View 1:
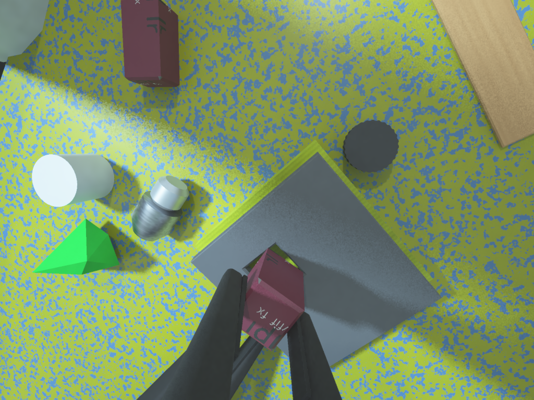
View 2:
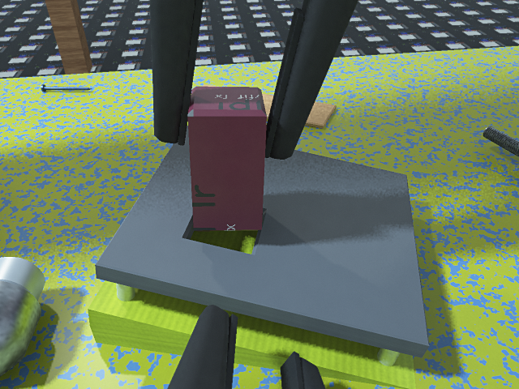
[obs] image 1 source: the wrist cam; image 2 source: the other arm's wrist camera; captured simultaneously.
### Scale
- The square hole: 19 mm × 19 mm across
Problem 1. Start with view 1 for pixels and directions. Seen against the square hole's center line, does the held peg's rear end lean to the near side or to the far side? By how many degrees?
near side, 8.7°

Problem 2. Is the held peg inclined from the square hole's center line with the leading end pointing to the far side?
yes

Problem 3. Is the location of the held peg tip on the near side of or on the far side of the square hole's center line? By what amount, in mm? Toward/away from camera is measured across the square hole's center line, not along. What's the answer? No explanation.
near side, 0.2 mm

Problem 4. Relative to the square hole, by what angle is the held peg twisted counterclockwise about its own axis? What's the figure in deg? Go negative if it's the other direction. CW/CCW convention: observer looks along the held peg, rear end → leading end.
13.6

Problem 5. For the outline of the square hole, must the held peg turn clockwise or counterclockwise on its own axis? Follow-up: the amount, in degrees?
clockwise, 13.6°

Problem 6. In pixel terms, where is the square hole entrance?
x=274, y=271

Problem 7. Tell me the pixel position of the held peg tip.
x=273, y=275

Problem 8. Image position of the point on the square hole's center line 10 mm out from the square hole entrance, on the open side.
x=272, y=283

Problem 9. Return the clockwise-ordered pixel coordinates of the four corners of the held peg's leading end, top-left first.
x=269, y=250, x=299, y=271, x=277, y=299, x=248, y=278

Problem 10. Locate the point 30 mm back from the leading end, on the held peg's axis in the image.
x=266, y=308

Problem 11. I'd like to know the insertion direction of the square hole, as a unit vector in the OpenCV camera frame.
[0.08, -0.29, 0.95]

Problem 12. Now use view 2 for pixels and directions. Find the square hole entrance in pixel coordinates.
x=226, y=222

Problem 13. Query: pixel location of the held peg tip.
x=227, y=214

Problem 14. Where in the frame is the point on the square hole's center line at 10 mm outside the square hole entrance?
x=230, y=196

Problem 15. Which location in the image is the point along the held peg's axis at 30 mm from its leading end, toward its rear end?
x=227, y=118

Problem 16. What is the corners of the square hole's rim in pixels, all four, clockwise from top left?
x=204, y=196, x=263, y=210, x=251, y=251, x=186, y=236

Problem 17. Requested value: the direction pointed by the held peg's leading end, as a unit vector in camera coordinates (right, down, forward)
[-0.03, 0.85, 0.53]

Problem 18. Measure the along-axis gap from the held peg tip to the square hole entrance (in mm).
3.2 mm

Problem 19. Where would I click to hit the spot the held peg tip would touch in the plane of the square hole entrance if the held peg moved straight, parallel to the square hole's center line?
x=226, y=222

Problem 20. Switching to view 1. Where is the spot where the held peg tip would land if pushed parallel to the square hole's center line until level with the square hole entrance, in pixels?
x=273, y=271

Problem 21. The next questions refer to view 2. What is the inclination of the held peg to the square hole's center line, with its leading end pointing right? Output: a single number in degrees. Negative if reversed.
6.7

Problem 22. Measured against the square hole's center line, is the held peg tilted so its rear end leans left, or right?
left

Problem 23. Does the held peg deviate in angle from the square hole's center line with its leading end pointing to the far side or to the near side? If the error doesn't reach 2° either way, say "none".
near side

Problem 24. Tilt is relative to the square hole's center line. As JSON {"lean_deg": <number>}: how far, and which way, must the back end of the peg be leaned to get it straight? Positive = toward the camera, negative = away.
{"lean_deg": 5.9}
